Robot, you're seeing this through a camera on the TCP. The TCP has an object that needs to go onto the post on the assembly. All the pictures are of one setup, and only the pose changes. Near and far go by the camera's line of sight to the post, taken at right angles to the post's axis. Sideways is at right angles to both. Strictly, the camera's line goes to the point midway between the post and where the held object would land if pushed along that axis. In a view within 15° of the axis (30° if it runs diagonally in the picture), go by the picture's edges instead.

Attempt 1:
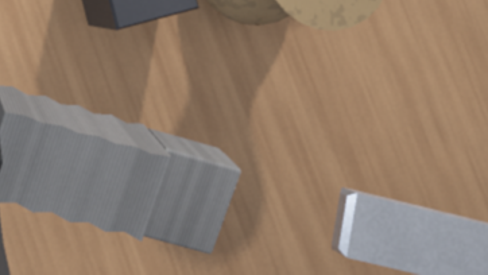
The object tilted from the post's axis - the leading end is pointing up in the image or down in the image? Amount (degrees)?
2° down

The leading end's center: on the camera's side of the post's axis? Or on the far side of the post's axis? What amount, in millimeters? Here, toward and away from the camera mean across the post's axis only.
5 mm to the far side

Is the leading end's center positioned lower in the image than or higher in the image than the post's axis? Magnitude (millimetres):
2 mm lower

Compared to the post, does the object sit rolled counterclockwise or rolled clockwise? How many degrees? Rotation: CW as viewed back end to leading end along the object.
12° clockwise
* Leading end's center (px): (215, 200)

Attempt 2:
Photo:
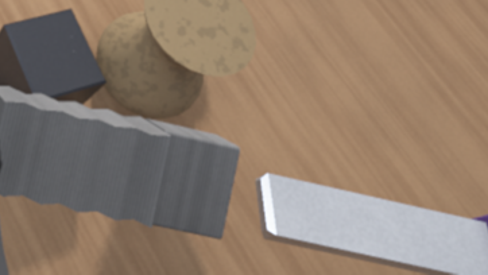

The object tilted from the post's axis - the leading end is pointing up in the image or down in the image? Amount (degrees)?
0°

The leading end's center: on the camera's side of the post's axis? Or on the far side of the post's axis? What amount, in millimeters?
4 mm to the camera's side

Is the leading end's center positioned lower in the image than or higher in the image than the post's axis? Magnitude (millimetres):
2 mm higher

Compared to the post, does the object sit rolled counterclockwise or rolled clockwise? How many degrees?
33° clockwise
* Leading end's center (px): (219, 185)

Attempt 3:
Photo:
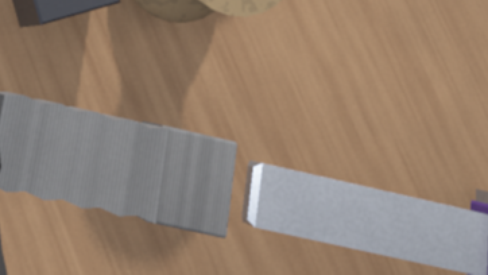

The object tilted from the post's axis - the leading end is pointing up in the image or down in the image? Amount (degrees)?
0°

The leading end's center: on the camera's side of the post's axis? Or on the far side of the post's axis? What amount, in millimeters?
0 mm

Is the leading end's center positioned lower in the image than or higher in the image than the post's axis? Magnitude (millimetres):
0 mm

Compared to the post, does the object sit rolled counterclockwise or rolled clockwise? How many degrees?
1° counterclockwise
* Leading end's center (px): (219, 185)

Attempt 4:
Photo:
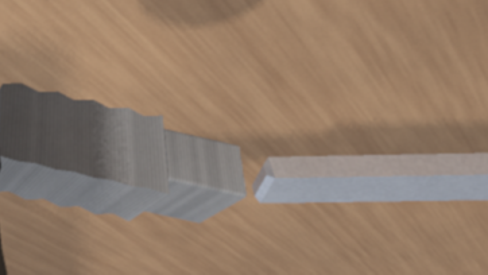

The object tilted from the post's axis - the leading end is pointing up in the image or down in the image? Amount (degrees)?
12° down

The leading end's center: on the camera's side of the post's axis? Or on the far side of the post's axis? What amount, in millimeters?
2 mm to the camera's side

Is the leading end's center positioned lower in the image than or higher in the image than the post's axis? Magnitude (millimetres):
1 mm lower

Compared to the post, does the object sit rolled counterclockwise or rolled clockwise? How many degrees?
4° clockwise
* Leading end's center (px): (219, 185)

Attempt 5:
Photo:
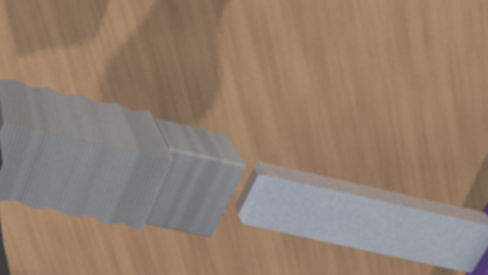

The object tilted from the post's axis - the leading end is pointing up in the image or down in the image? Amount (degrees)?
0°

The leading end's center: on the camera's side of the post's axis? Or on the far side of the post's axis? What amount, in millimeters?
0 mm

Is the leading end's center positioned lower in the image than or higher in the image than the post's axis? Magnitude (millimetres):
0 mm

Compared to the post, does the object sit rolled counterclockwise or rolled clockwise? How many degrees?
0°
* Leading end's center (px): (219, 185)

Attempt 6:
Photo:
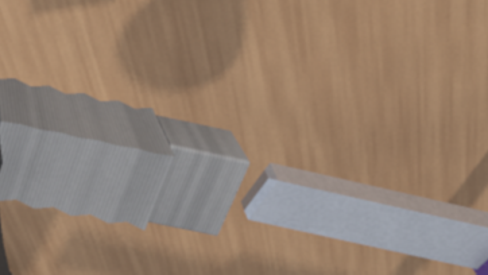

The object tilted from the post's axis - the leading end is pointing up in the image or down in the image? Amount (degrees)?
1° up

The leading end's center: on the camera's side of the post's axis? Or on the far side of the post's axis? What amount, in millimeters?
0 mm

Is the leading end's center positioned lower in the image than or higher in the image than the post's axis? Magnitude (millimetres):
0 mm

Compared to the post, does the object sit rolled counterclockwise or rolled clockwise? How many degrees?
12° counterclockwise
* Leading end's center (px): (224, 182)

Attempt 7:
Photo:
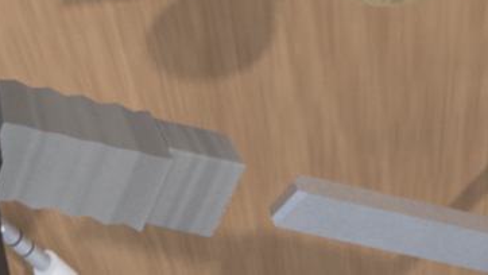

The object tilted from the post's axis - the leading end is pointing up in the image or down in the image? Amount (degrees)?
0°

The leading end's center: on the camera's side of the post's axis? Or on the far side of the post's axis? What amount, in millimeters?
0 mm

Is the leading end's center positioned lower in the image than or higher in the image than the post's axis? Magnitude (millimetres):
0 mm

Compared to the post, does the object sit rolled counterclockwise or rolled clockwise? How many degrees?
17° counterclockwise
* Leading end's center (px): (219, 185)

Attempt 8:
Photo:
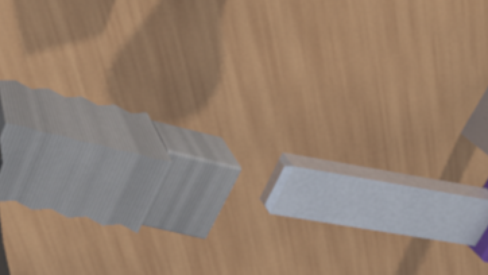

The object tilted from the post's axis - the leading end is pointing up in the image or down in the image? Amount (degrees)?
4° down

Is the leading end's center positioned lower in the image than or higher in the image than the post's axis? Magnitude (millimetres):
3 mm lower

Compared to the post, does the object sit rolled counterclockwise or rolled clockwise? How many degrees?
0°
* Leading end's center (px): (214, 187)
